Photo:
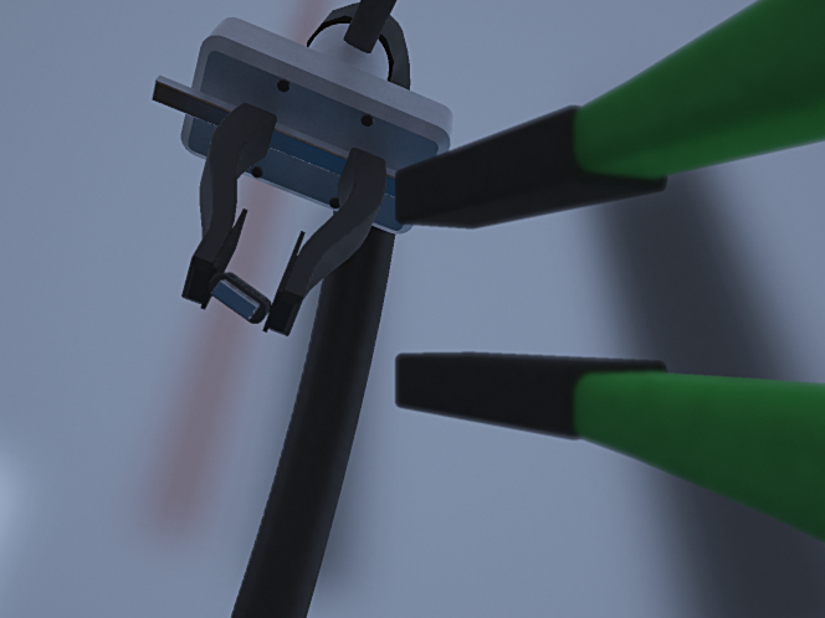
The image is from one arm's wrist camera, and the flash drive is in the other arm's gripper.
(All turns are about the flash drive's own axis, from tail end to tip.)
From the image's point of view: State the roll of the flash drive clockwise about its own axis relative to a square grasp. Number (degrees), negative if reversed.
15
